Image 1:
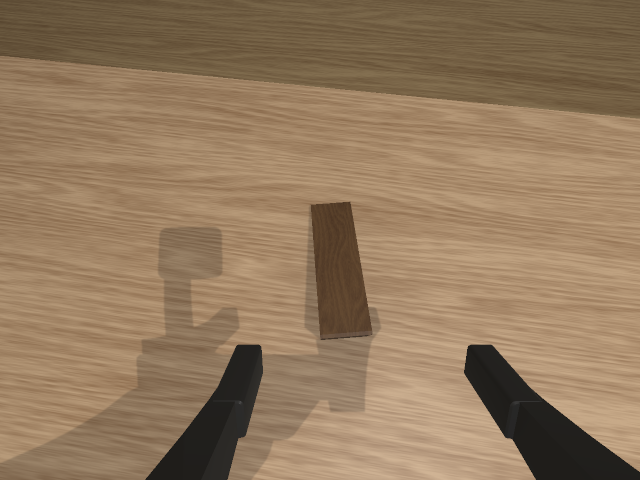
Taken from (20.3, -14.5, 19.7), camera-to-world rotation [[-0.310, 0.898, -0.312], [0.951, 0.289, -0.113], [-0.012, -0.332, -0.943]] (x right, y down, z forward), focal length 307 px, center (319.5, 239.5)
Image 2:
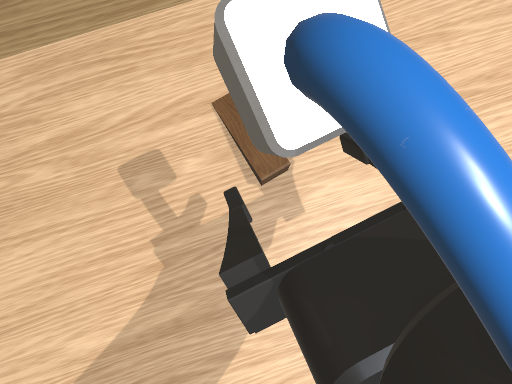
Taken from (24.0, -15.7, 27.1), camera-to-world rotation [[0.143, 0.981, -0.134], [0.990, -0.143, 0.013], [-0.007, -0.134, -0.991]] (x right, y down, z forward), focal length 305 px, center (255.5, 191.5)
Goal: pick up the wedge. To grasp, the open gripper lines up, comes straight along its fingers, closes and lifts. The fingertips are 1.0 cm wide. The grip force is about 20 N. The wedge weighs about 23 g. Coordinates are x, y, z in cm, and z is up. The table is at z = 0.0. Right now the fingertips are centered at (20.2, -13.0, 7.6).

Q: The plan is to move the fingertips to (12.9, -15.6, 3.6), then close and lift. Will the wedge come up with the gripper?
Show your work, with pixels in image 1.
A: Open fingertips: (280, 211) and (410, 210)
Their height above the table: 3.6 cm
Way in: clear.
Between the pads: nothing. They close 2.9 cm to the side of it.
Answer: No.

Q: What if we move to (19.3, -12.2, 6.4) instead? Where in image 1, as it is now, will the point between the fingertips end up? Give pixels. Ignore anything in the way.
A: (383, 343)

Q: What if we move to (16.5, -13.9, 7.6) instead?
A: (365, 260)

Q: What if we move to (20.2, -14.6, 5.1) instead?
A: (322, 345)

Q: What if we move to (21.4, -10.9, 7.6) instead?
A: (411, 415)
